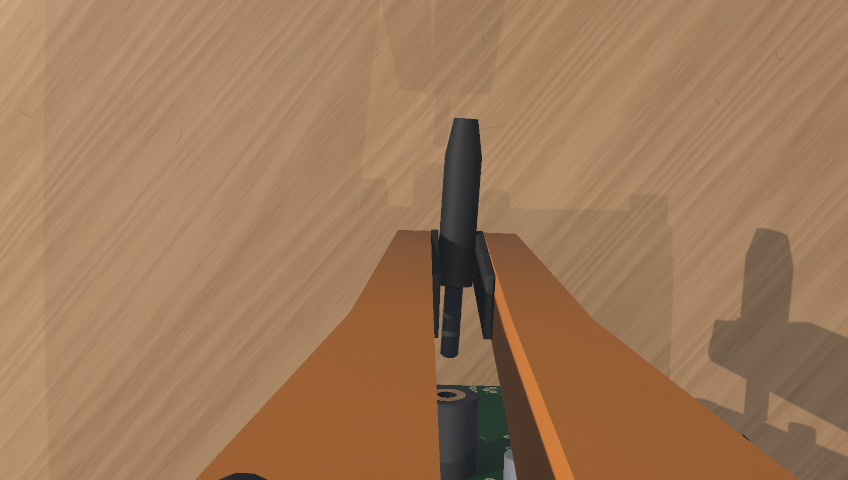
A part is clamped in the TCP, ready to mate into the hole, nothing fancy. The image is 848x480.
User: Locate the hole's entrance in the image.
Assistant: (447, 394)
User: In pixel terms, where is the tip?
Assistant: (449, 356)
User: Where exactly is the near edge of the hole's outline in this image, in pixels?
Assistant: (446, 398)
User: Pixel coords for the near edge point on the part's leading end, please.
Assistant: (449, 357)
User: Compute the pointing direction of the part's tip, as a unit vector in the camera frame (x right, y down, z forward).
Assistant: [-0.07, 0.99, 0.11]
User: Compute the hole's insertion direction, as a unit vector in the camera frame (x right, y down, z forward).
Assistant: [-0.01, 0.99, 0.13]
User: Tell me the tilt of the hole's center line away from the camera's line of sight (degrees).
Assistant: 72.3
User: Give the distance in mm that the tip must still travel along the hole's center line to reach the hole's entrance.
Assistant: 7.8 mm
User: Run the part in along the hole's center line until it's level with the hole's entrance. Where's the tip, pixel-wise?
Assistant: (448, 395)
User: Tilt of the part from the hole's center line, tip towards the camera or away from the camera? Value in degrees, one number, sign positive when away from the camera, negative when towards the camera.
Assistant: -1.3
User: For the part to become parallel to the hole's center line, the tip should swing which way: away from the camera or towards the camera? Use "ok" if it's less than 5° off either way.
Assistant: ok
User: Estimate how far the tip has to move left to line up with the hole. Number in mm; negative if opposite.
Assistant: 0.2
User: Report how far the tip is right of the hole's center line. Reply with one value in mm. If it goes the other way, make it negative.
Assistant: 0.2
